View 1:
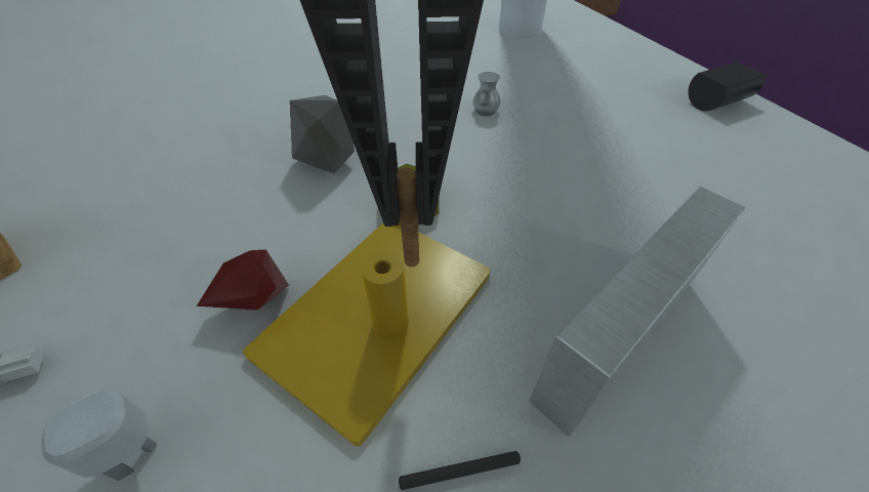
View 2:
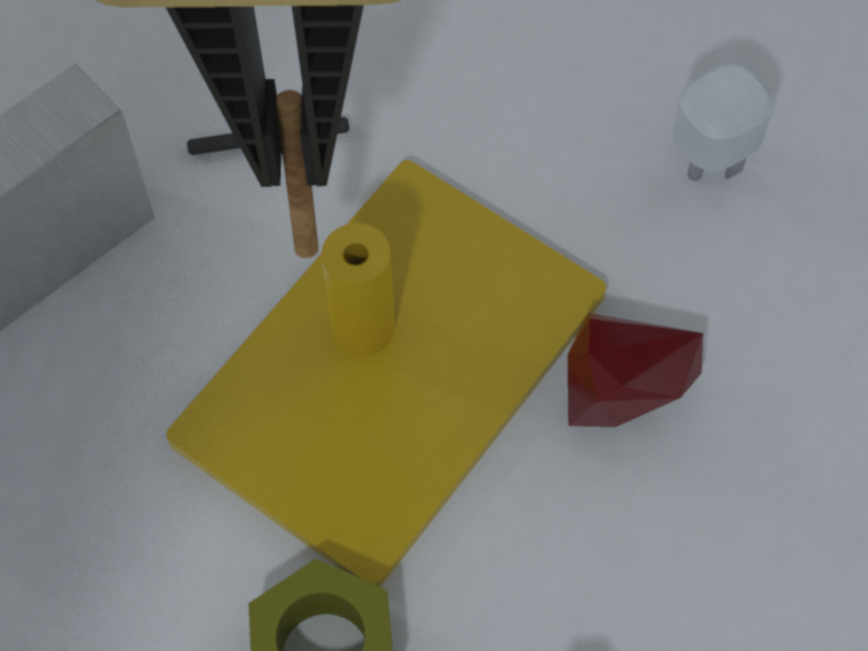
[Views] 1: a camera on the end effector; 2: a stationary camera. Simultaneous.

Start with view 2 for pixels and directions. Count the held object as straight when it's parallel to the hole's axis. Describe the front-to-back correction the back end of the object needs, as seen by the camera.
Leaning toward the camera
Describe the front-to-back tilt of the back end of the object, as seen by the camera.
Leaning away from the camera
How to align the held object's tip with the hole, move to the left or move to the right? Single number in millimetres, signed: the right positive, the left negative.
13.5
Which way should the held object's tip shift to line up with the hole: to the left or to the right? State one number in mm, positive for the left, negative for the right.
-13.5
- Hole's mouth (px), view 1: (382, 266)
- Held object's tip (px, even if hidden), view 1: (411, 260)
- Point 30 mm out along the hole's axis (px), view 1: (375, 219)
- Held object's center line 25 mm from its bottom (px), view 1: (409, 230)
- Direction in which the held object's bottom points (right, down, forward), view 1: [-0.01, 0.52, 0.86]
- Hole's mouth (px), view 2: (355, 252)
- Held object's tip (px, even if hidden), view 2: (306, 249)
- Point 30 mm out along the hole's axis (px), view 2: (350, 198)
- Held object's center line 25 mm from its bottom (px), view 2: (299, 189)
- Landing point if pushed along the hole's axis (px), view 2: (307, 255)
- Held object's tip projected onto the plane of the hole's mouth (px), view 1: (412, 265)
